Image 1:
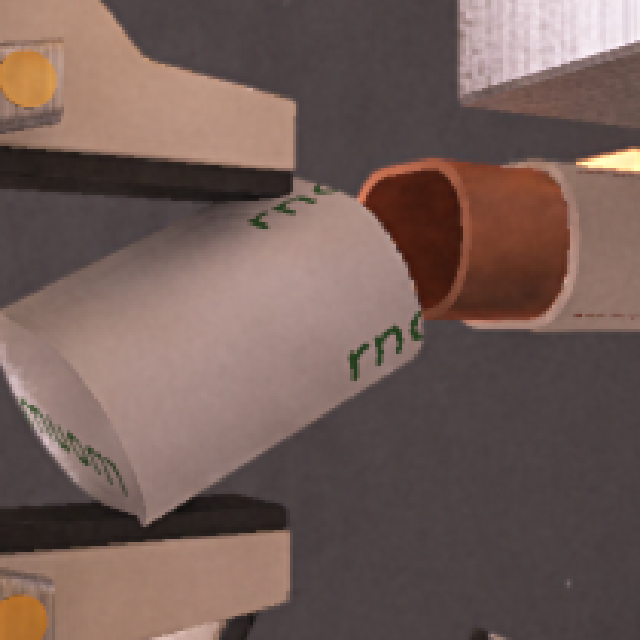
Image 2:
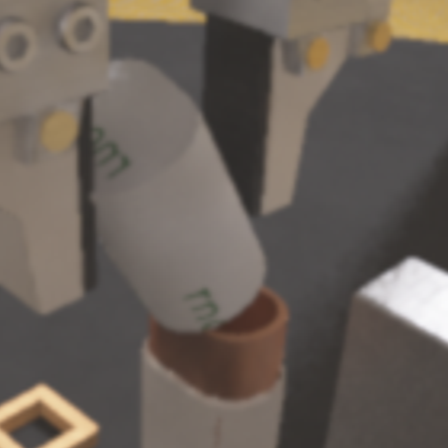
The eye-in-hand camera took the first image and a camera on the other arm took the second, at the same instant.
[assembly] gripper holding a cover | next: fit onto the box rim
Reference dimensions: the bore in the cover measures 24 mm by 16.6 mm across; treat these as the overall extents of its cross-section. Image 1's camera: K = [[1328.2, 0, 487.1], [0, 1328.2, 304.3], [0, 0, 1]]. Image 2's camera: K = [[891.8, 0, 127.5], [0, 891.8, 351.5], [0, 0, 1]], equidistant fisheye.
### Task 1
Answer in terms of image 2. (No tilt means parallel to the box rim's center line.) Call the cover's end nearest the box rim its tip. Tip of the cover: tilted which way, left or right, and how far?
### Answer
20° to the right

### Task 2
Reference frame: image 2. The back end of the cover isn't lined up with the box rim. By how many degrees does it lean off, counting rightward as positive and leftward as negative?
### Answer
-20°

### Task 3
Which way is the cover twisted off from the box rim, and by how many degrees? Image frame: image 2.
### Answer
Clockwise, 16°

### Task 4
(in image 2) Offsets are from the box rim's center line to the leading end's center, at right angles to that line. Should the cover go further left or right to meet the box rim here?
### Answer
right

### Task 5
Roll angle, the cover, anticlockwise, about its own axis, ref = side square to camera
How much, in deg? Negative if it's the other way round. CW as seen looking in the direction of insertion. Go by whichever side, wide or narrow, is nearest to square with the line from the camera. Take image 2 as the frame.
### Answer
8

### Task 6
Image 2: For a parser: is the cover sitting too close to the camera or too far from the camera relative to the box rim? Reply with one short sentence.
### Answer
It is too far from the camera.

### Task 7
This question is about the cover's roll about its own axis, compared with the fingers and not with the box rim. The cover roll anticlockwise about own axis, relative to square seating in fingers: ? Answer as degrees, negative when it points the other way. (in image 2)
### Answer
-16

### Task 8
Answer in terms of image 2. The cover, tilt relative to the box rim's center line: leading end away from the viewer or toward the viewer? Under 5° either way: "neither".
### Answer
Away

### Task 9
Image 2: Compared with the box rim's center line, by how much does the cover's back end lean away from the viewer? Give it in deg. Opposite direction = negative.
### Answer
-21

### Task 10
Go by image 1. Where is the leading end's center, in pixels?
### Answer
(338, 266)

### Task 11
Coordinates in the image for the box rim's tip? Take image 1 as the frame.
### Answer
(406, 240)

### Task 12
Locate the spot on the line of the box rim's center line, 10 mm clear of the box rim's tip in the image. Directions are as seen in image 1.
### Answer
(315, 235)

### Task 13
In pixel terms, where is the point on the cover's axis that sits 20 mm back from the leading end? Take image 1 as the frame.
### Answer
(165, 363)

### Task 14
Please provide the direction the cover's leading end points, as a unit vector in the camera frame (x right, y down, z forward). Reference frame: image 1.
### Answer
[0.73, -0.46, 0.50]

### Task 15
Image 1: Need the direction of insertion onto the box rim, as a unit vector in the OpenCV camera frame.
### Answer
[0.82, 0.02, 0.57]

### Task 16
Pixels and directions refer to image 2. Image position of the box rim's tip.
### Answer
(217, 297)

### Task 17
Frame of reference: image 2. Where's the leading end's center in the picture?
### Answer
(190, 263)

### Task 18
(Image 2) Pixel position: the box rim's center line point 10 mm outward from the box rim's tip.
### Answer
(221, 241)

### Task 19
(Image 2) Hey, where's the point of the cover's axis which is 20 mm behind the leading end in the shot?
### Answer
(141, 175)

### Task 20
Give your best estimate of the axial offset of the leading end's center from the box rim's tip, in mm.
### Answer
5.5 mm

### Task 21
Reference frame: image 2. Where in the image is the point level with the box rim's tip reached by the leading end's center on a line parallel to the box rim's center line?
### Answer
(189, 293)

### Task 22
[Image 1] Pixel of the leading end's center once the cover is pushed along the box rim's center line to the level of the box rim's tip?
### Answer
(387, 268)
